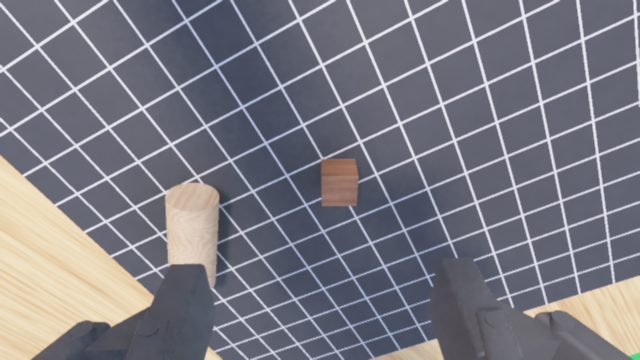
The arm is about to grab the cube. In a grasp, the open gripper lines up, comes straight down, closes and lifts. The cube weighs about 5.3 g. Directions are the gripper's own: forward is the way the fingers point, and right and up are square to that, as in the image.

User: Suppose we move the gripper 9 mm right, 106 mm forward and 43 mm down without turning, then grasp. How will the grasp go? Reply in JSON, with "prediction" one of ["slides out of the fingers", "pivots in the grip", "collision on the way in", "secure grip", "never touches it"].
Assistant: {"prediction": "secure grip"}

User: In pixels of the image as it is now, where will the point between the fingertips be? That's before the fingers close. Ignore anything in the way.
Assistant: [334, 203]

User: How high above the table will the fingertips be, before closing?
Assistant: 16 mm
